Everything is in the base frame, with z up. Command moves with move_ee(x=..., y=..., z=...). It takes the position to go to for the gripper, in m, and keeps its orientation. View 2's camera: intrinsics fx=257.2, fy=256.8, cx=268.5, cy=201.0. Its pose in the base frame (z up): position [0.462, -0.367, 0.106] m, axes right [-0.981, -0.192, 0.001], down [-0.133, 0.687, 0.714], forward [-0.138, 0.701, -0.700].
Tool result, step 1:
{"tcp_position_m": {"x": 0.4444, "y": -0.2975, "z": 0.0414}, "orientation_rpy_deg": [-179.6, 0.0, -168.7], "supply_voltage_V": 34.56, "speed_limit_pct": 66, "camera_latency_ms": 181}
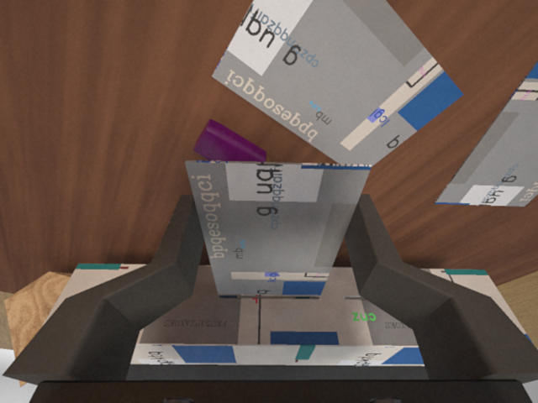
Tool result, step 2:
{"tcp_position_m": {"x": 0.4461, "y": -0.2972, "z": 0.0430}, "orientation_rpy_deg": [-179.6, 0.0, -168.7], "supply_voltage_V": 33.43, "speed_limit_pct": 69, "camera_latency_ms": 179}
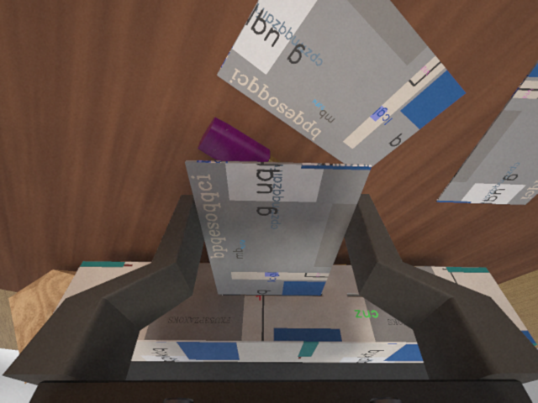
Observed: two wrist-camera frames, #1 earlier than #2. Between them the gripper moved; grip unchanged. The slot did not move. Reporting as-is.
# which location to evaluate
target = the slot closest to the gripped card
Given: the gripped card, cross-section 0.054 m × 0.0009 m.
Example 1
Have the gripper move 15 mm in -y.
move_ee(x=0.4461, y=-0.3122, z=0.0430)
